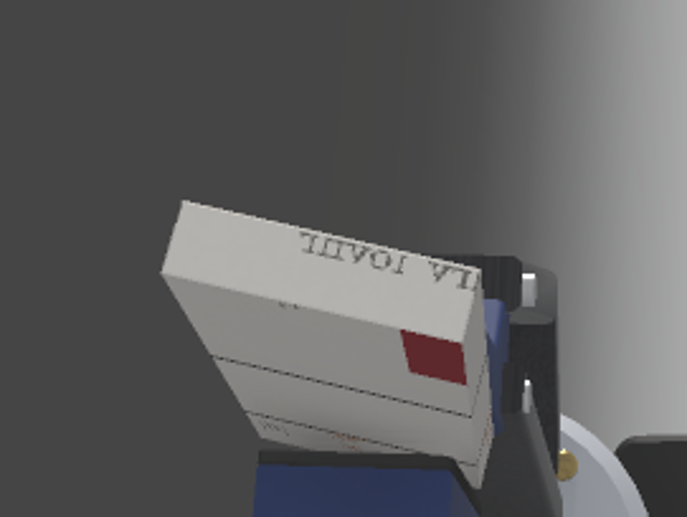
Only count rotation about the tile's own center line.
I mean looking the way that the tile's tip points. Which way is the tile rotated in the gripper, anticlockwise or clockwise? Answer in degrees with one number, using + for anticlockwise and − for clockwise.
10.7

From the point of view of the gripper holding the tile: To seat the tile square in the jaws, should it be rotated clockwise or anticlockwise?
clockwise
